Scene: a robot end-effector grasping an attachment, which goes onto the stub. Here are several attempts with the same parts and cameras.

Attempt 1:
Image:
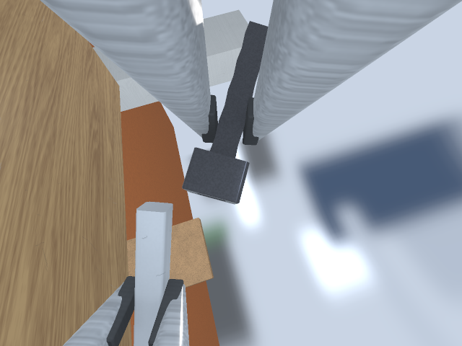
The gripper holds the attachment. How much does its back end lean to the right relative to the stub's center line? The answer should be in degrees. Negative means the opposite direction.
14
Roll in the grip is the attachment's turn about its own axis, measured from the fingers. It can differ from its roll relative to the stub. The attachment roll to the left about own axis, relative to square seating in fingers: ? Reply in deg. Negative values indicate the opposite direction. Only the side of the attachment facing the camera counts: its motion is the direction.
-2
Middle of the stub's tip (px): x=155, y=206

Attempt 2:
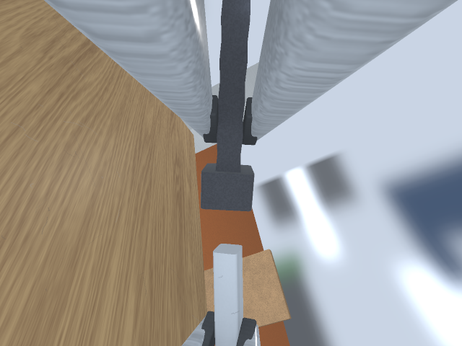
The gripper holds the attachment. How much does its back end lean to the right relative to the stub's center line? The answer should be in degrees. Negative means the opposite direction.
4
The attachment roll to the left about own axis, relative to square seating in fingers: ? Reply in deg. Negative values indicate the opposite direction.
1
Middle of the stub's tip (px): x=228, y=248

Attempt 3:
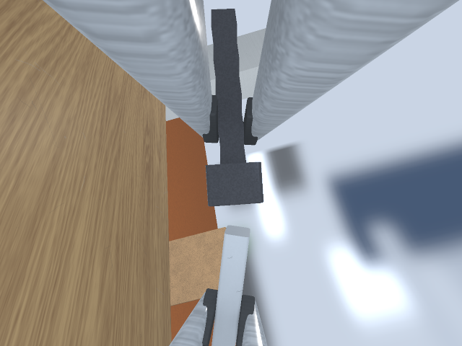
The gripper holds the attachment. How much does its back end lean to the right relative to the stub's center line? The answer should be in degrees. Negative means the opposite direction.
-11
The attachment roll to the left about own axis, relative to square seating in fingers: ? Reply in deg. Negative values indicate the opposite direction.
0
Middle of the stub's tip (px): x=237, y=230

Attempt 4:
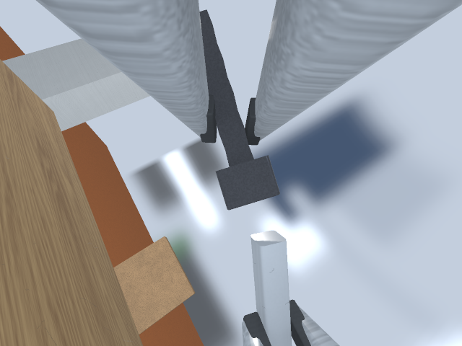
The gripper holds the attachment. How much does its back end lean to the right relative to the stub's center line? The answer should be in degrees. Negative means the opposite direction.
-13
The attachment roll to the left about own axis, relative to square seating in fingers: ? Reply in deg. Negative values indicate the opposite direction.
2
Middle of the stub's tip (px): x=267, y=237

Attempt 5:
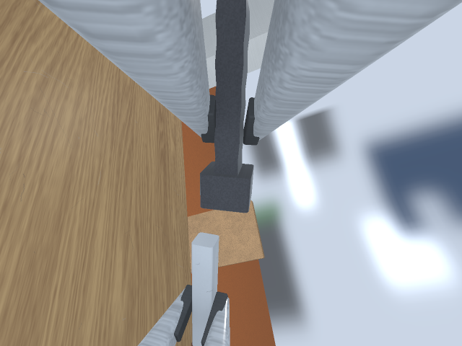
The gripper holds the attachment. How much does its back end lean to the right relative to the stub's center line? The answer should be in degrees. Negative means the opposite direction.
-1
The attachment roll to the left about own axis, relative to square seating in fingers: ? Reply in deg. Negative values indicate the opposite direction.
9
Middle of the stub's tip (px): x=205, y=239

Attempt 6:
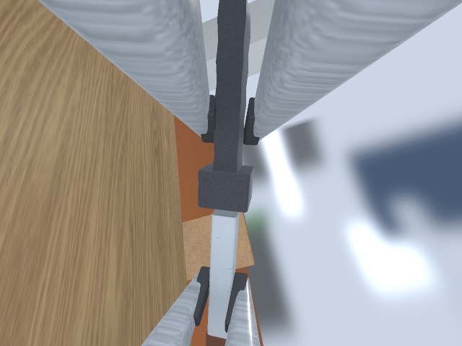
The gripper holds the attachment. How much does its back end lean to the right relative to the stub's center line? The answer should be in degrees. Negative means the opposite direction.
0
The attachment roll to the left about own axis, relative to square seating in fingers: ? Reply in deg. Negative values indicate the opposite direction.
11
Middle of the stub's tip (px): x=226, y=211

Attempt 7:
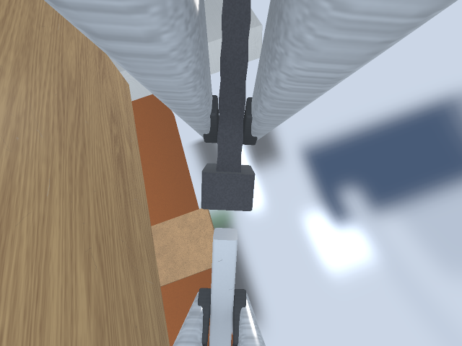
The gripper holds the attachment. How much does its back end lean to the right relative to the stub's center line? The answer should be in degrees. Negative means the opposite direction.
0
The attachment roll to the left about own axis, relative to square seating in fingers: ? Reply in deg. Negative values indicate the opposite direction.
0
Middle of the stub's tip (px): x=225, y=233

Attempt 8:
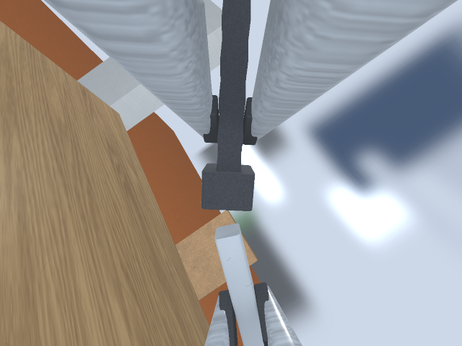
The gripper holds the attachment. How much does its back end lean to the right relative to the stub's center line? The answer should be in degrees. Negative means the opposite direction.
16
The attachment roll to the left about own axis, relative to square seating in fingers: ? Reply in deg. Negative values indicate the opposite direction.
0
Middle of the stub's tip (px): x=227, y=230
